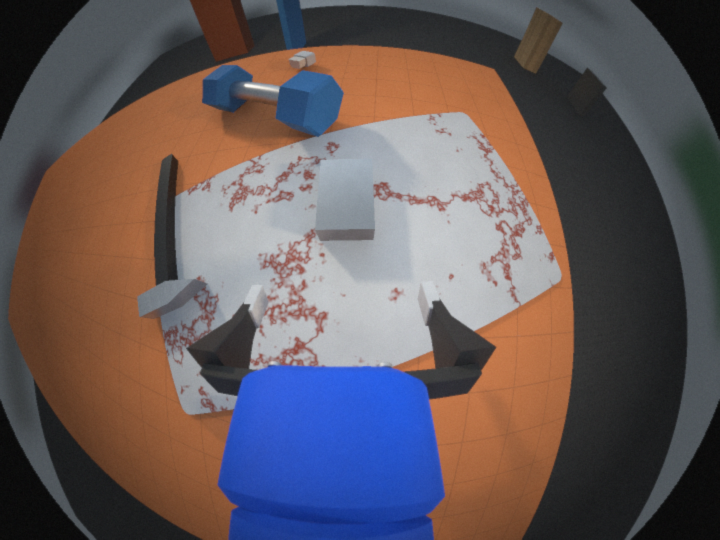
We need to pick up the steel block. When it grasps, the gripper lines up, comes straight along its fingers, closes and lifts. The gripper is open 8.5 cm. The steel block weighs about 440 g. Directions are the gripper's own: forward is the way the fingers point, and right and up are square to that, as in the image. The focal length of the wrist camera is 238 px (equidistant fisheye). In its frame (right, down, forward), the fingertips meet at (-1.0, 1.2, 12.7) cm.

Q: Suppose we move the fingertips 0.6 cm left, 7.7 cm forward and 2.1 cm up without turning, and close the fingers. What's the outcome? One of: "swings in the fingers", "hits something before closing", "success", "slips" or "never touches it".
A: success

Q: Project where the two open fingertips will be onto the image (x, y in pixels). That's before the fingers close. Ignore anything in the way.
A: (282, 209) and (391, 204)

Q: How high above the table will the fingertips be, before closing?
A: 1.3 cm
